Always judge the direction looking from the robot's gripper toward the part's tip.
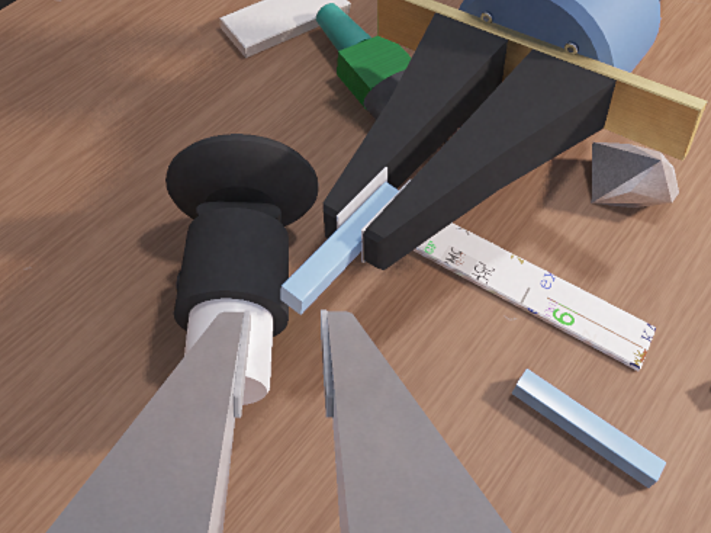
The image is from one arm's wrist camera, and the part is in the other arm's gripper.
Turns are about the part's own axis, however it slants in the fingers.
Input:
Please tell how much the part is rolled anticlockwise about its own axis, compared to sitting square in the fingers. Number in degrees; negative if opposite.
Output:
9
